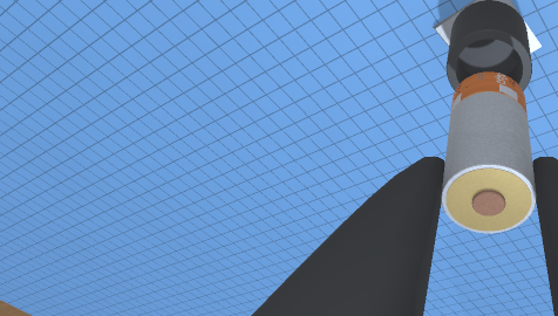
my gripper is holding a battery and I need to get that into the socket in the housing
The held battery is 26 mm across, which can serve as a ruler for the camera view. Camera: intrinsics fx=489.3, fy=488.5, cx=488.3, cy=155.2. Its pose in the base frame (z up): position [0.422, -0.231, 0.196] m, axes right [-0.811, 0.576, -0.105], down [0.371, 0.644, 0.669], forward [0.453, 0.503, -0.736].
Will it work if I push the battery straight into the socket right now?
Yes. It's lined up and straight, so push it straight in.
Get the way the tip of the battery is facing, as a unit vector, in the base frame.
[0.13, 0.00, -0.99]
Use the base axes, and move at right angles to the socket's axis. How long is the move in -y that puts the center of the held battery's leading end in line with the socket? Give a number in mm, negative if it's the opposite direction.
0.1
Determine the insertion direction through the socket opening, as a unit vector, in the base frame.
[0.13, 0.00, -0.99]
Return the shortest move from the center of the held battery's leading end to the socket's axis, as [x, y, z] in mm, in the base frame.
[-0.3, -0.1, 0.0]
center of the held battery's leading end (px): (488, 104)
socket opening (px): (489, 70)
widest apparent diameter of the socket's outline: 68 px
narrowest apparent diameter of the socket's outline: 60 px
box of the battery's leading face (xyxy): [452, 71, 525, 133]
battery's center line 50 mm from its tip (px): (488, 201)
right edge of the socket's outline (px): (523, 70)
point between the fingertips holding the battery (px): (488, 170)
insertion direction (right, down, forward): [0.00, -0.62, 0.79]
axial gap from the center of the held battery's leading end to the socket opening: 24.4 mm
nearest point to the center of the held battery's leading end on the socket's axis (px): (489, 103)
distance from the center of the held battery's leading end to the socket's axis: 0.3 mm
